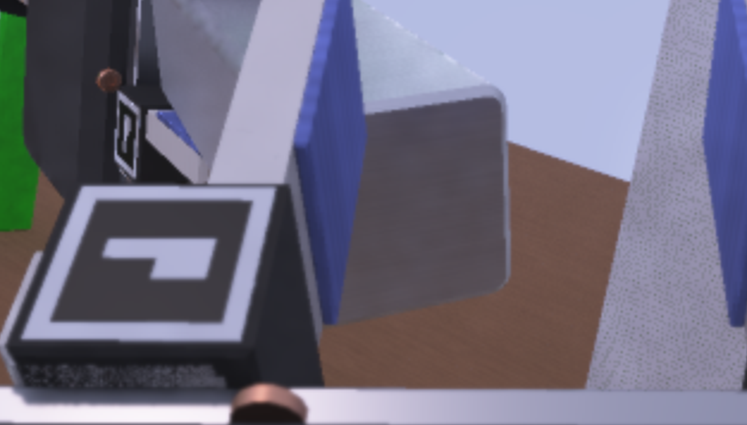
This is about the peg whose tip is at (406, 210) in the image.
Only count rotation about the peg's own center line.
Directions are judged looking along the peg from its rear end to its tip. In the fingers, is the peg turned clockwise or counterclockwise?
Clockwise

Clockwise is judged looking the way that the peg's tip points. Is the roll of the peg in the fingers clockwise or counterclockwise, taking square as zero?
Clockwise

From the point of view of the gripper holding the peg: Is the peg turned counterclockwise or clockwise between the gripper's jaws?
Clockwise

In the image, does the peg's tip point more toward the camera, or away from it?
Toward

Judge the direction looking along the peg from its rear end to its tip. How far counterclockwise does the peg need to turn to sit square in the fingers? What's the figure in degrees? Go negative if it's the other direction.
+10
